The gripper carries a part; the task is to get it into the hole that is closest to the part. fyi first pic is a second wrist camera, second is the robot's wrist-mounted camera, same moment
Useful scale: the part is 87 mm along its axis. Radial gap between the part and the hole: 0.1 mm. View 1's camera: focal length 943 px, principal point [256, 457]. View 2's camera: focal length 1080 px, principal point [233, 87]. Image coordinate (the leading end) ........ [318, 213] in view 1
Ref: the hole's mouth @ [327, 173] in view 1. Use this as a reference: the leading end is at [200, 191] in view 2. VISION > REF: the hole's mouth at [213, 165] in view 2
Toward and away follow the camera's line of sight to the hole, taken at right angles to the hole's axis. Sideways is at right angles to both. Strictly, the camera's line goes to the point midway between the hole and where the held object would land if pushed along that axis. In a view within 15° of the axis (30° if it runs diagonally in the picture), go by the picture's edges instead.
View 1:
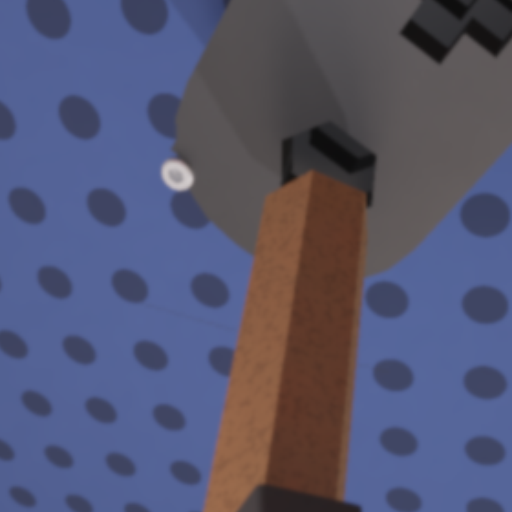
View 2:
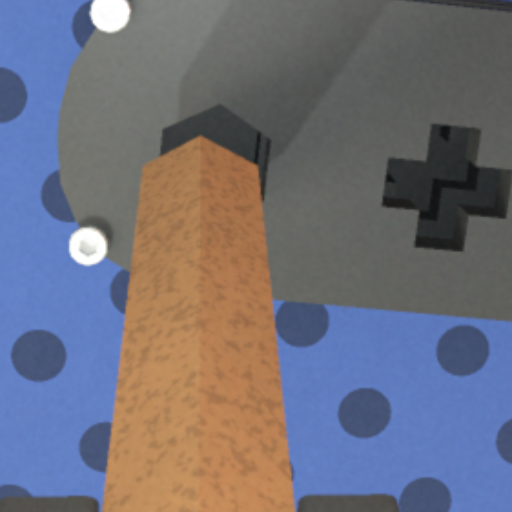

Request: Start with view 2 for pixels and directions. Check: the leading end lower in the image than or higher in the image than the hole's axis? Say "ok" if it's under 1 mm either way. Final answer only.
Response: Lower
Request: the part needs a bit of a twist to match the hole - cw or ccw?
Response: cw
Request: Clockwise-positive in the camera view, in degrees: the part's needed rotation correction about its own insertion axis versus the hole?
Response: 5.9°
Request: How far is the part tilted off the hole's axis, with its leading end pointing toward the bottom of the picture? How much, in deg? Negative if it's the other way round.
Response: -12.8
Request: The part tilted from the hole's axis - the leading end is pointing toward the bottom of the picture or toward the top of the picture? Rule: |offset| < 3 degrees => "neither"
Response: Up
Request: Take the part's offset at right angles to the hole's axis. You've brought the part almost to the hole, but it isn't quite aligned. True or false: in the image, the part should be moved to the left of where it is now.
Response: False
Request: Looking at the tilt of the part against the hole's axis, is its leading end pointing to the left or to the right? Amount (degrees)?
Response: Right, 1.0 degrees
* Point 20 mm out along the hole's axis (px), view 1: [287, 244]
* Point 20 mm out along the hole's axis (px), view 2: [218, 204]
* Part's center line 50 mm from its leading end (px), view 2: [198, 465]
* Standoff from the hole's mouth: 7.3 mm
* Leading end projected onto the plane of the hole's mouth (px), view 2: [199, 177]
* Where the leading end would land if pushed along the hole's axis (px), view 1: [331, 188]
